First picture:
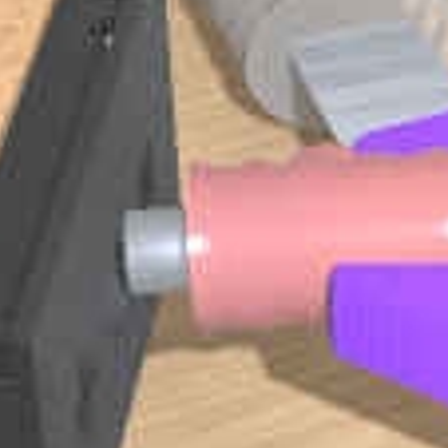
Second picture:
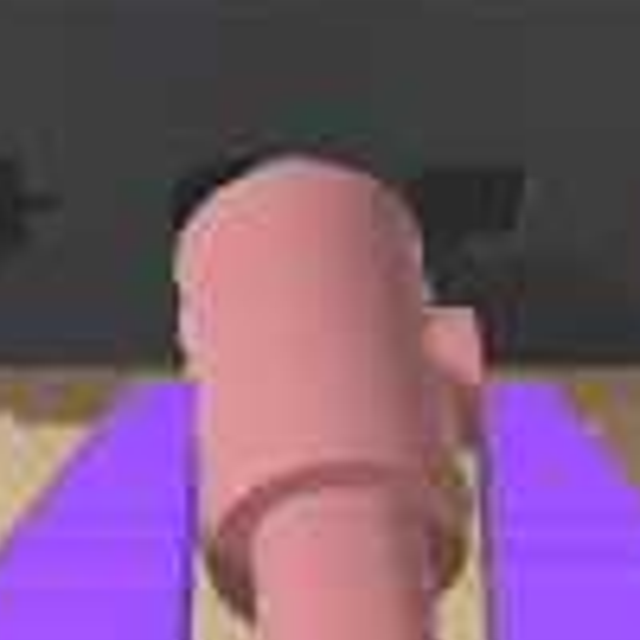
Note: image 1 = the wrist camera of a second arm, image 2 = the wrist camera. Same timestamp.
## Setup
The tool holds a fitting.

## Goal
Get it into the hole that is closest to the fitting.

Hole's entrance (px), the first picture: [117, 288]
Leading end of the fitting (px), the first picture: [129, 252]
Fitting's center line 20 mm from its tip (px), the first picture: [328, 240]
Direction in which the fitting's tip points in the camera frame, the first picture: [-1.00, 0.06, 0.00]
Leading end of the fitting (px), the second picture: [291, 202]
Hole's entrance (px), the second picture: [235, 210]
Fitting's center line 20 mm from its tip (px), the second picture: [316, 390]
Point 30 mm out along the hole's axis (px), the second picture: [219, 524]
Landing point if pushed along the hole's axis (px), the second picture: [291, 196]
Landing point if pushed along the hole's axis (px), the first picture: [124, 252]

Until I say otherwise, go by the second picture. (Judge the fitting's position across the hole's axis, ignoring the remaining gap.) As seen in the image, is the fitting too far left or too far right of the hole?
Too far right

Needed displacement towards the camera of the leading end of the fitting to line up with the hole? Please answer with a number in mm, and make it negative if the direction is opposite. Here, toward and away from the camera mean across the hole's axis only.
-1.6

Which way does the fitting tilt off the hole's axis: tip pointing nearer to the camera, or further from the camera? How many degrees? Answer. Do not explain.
3° further

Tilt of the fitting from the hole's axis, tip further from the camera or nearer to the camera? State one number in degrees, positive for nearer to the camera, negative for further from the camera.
-3

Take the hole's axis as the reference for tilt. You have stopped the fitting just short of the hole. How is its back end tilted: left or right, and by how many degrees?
Right, 5°

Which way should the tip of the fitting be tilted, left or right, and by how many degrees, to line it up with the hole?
Right, 5 degrees
